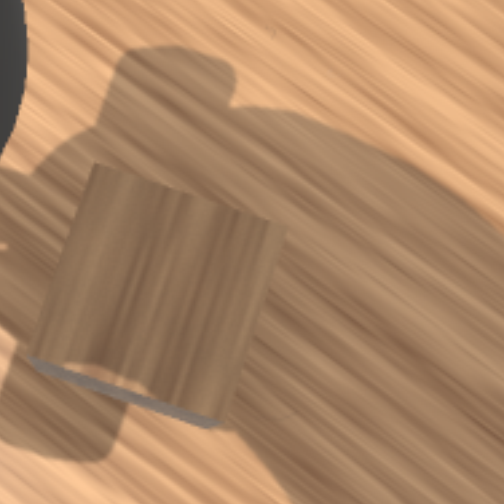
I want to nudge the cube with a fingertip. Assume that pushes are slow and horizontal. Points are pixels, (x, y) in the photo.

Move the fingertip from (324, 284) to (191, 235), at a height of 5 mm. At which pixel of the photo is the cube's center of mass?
(153, 304)

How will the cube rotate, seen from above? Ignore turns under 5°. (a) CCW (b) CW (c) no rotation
a
